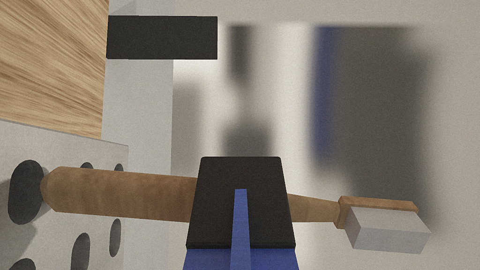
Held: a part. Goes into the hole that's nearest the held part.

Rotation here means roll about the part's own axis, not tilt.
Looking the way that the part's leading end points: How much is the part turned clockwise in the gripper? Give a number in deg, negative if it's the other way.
11
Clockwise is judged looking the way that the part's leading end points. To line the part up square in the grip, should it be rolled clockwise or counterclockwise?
Counterclockwise
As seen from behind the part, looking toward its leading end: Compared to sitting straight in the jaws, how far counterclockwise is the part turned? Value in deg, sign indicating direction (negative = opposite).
-11
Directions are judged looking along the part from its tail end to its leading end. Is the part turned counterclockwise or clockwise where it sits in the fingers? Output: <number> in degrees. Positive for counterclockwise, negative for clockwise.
-11
